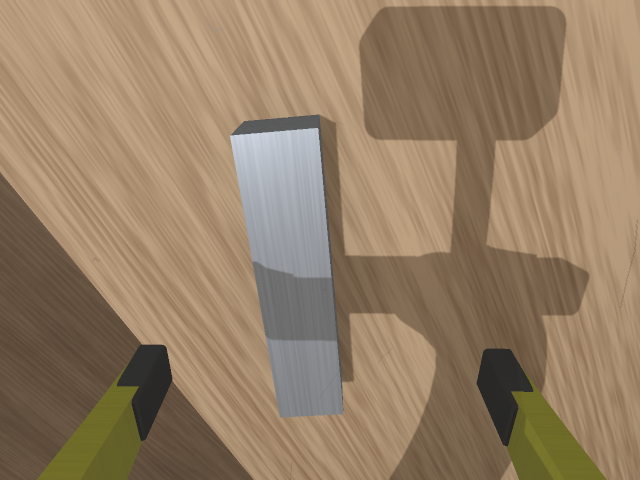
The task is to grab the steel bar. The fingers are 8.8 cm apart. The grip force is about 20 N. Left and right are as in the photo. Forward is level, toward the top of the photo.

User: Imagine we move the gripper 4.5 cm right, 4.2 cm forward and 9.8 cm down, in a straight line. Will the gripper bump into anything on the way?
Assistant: Yes.
